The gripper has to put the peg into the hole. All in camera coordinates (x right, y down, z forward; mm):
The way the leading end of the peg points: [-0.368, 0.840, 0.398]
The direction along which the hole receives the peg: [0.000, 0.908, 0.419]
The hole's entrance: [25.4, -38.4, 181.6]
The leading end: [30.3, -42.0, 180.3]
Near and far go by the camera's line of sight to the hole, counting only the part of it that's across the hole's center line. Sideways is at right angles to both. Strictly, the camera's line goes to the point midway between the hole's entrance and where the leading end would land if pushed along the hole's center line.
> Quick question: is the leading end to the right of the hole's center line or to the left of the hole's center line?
right
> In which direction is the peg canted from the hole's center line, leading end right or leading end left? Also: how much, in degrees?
21° left
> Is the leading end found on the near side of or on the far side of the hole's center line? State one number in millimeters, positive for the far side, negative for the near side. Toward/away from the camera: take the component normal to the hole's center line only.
+1.1
